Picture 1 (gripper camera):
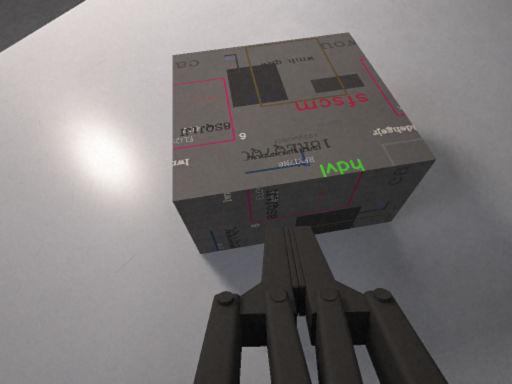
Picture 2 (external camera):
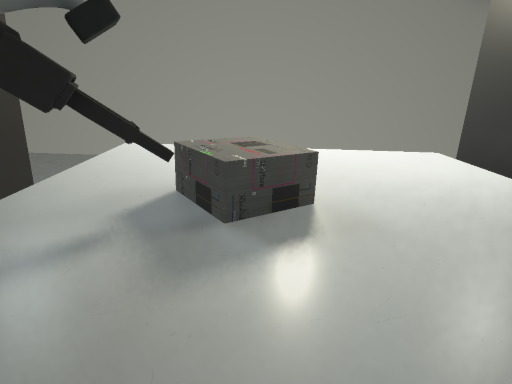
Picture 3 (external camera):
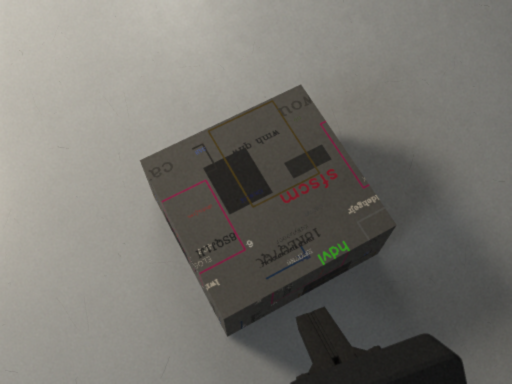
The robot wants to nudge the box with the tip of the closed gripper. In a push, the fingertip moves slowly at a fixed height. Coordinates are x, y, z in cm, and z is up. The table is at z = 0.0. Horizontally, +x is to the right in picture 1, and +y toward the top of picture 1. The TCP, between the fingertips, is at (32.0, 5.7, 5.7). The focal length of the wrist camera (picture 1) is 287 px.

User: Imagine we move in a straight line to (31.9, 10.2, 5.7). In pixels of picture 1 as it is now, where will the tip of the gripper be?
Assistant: (281, 161)

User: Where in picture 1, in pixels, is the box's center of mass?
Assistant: (279, 136)

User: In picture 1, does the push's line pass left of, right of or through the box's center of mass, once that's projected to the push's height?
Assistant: Through it

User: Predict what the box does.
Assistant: It slides along with almost no turn.

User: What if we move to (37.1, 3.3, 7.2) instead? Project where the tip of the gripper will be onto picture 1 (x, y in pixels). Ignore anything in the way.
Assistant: (439, 278)

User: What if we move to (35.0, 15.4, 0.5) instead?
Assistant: (315, 153)

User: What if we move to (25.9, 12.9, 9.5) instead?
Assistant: (157, 73)

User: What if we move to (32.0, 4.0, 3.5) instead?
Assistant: (287, 290)

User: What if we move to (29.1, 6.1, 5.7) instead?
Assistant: (224, 230)

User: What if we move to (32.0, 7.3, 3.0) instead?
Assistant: (283, 232)

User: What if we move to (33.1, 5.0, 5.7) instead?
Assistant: (314, 253)
